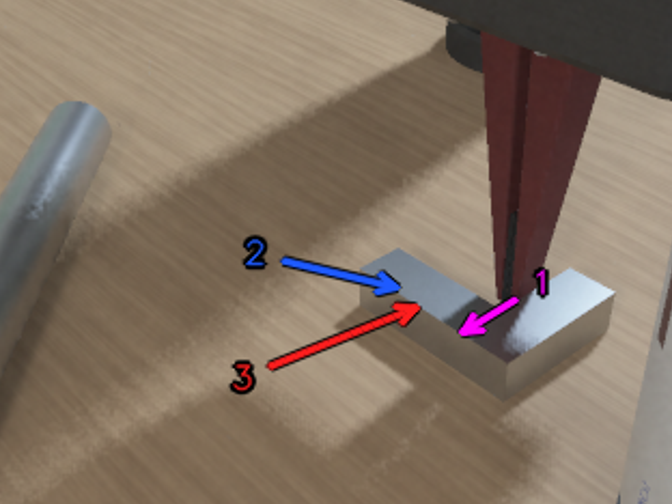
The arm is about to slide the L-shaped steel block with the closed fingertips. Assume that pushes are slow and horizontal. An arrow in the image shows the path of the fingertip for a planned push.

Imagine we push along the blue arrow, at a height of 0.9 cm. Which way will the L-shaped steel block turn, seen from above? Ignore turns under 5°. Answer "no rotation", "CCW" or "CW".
no rotation
